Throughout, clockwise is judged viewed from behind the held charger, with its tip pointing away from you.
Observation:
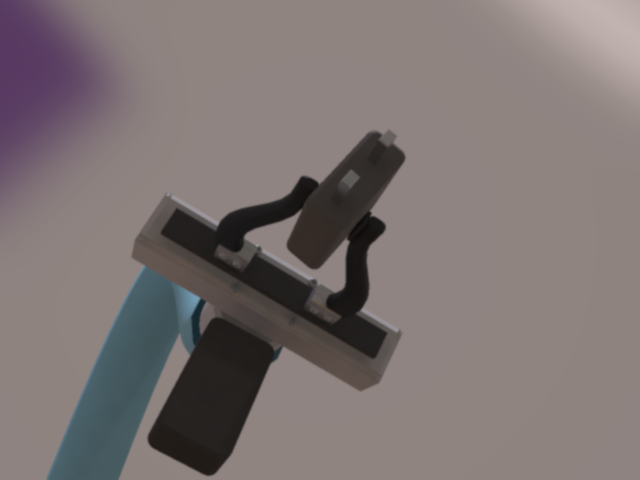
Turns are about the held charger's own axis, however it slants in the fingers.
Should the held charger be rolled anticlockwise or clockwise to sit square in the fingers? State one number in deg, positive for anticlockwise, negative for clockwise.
-11.8
